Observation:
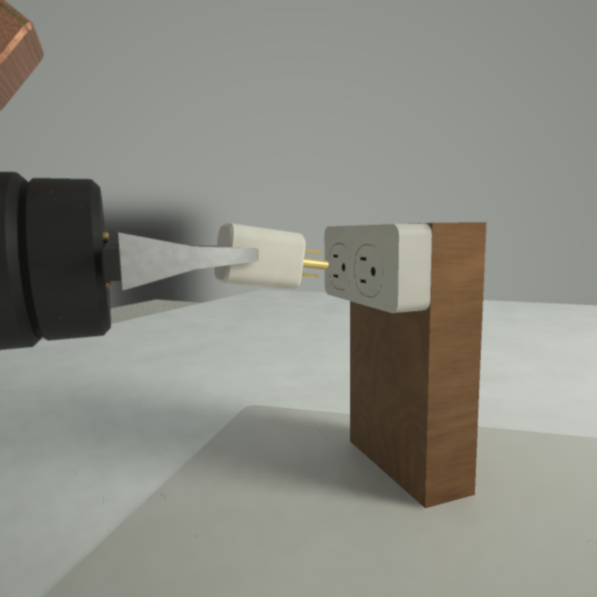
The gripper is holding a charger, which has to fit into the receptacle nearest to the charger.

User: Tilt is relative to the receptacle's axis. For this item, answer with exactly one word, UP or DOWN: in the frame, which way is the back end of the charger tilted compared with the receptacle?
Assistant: UP
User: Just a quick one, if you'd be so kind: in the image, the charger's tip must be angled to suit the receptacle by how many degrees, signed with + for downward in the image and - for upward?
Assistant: -9°
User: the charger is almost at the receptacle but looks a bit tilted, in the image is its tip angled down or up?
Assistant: its tip is angled down.
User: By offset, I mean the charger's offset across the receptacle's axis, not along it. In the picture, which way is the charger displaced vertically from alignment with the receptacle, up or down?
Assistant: Up
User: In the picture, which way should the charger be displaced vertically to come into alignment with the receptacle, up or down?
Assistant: Down
